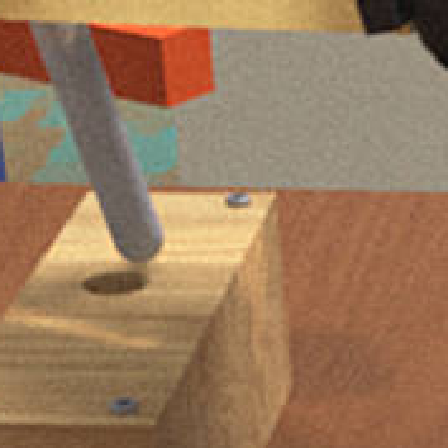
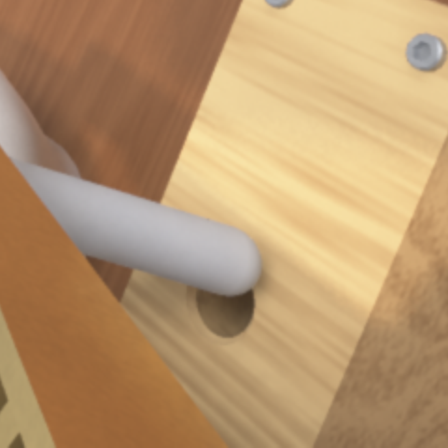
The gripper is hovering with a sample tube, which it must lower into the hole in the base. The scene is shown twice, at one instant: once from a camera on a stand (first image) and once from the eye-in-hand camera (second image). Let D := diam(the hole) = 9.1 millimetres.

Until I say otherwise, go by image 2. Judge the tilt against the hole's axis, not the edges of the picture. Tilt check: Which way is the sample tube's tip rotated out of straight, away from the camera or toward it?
The tip is rotated 14° toward the camera.
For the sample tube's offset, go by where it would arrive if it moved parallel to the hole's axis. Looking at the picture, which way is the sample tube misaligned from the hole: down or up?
Up
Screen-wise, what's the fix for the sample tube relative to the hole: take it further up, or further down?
Take it further down on the screen.
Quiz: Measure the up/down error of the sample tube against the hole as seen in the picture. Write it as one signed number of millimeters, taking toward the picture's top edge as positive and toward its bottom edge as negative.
+4 mm
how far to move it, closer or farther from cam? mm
farther, 6 mm
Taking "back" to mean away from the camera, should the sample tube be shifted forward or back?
back
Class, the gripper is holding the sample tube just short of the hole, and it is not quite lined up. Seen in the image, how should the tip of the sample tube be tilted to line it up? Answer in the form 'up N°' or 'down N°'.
up 7°
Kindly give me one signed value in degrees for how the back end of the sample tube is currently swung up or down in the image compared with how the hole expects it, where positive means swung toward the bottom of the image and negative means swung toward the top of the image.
-7°
